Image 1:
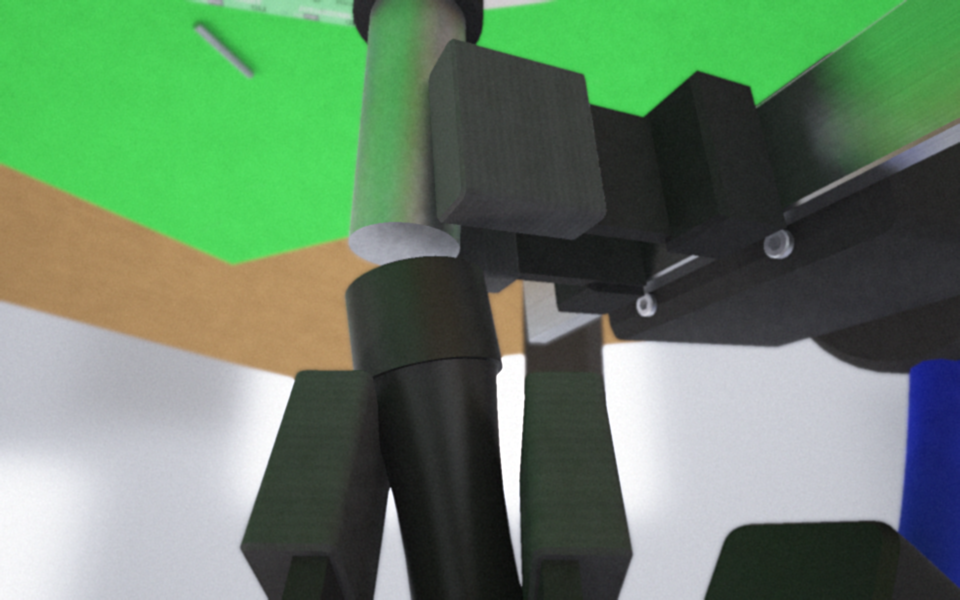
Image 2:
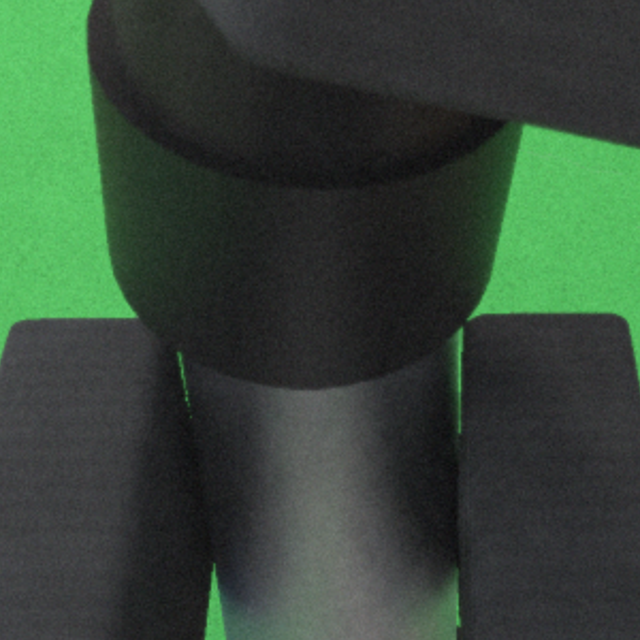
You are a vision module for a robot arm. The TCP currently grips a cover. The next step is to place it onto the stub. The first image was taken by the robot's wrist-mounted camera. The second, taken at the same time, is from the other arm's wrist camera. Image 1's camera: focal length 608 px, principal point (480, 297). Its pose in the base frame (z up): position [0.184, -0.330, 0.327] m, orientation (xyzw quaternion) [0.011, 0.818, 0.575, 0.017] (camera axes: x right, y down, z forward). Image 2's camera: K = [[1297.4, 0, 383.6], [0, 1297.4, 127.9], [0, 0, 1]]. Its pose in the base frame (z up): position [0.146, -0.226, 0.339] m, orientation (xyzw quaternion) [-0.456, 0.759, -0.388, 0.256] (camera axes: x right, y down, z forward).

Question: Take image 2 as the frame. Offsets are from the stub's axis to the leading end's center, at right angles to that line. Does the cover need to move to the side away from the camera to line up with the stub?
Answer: Yes
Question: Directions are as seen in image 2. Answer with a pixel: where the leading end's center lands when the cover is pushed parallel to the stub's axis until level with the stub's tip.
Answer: (310, 311)
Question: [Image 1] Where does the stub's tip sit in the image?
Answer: (404, 247)
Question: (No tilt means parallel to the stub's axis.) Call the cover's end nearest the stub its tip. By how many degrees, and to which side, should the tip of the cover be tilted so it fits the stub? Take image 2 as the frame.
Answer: 5.1° to the right
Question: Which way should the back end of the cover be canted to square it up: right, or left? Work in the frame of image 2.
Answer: It should be canted left.
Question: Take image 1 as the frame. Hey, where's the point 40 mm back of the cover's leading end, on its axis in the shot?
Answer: (463, 577)
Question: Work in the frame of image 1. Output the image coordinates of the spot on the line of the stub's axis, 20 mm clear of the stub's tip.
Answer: (396, 378)
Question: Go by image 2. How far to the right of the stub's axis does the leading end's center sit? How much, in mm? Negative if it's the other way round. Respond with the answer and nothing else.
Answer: -0.5
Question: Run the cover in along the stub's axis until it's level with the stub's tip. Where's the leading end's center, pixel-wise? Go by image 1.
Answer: (417, 250)
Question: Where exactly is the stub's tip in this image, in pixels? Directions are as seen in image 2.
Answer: (316, 285)
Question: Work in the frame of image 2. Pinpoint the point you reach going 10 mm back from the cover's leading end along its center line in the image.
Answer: (311, 95)
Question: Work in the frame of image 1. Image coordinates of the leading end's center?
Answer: (415, 287)
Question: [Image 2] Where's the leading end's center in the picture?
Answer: (303, 229)
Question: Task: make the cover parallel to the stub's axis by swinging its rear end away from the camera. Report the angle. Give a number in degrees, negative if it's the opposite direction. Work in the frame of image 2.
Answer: 10.5
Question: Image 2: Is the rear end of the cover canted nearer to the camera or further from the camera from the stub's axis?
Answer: Nearer
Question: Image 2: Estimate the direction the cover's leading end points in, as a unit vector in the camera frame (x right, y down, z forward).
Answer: [-0.08, 0.71, 0.70]
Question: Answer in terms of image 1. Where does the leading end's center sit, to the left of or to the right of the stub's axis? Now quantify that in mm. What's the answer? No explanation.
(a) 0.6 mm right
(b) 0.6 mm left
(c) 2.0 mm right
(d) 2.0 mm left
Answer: c
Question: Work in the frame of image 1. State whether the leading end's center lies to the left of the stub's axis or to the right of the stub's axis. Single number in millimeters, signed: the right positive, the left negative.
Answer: 2.0
